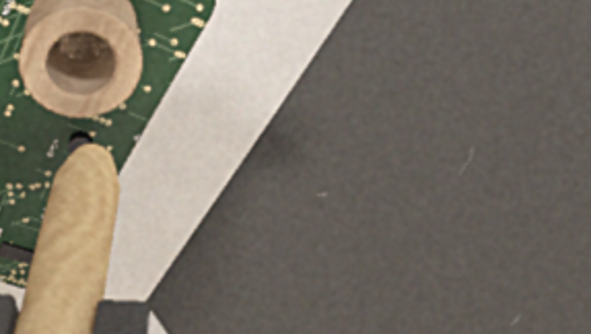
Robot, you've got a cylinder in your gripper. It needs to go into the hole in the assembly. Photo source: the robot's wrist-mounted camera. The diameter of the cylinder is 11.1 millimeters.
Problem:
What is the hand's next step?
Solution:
Tilt the cylinder's rear end 9° right and 6° to the near side, pivoting on its tip. Move the cylinder 2.0 mm left and 14.7 mm to the near side. Then push it straight in.
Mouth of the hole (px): (80, 65)
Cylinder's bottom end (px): (92, 160)
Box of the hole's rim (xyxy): [45, 33, 115, 96]
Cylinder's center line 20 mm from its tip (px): (74, 247)
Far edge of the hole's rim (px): (80, 96)
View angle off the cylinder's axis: 42°
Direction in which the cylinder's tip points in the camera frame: [0.02, -0.67, 0.74]
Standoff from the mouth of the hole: 6.6 mm
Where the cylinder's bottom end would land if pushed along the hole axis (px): (92, 139)
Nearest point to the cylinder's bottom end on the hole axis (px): (80, 84)
